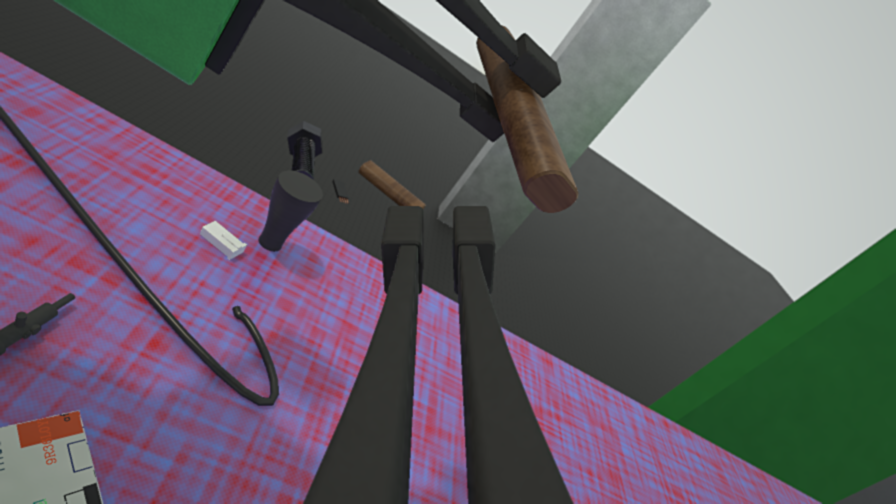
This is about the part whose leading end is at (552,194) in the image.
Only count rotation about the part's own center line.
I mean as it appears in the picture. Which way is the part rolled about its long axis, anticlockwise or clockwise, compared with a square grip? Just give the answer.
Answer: Clockwise

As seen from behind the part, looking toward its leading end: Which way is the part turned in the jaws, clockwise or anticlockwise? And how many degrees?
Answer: Anticlockwise, 14°
